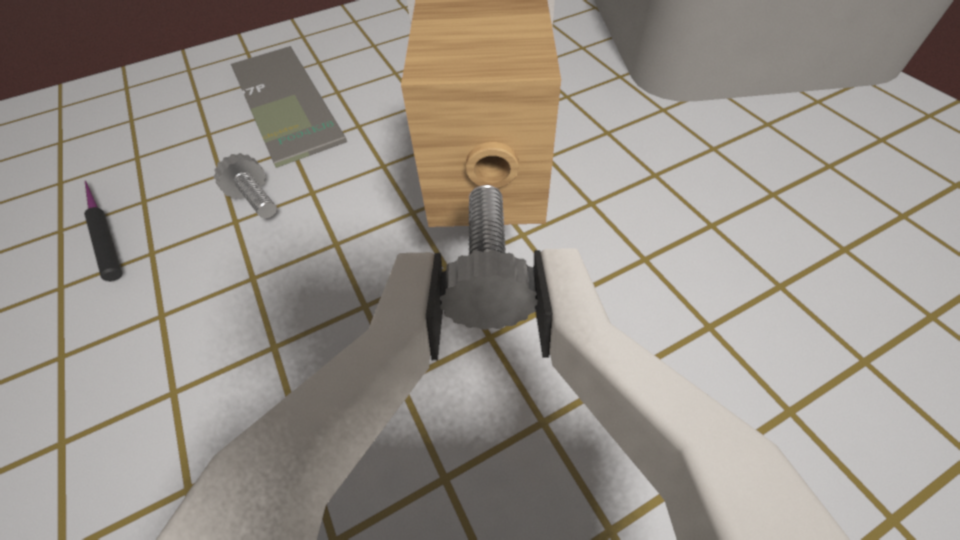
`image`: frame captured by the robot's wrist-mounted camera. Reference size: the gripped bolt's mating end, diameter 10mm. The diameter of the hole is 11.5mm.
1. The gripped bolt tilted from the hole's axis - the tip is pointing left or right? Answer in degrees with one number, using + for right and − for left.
-1
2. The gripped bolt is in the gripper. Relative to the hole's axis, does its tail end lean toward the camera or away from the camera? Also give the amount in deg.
toward, 1°
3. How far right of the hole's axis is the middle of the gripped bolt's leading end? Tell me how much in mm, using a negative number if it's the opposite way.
-2.1
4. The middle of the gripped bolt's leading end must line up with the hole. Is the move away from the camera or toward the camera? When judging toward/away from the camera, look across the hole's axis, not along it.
away
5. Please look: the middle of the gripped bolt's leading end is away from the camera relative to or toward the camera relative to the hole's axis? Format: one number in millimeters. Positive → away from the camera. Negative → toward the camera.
-2.8
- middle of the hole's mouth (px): [492, 169]
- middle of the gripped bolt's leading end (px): [485, 196]
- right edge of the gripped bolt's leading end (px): [502, 196]
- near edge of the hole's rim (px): [492, 155]
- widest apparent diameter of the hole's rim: 37 px
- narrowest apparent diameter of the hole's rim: 28 px
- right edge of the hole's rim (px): [510, 169]
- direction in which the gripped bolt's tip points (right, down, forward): [-0.01, -0.80, 0.60]
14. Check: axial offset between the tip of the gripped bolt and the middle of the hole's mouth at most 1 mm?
no
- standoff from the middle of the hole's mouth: 14.4 mm
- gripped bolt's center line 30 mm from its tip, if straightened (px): [486, 282]
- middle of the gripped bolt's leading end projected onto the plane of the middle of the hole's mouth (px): [485, 163]
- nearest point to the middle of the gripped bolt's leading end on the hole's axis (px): [493, 203]
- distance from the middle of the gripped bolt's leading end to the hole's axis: 3.5 mm
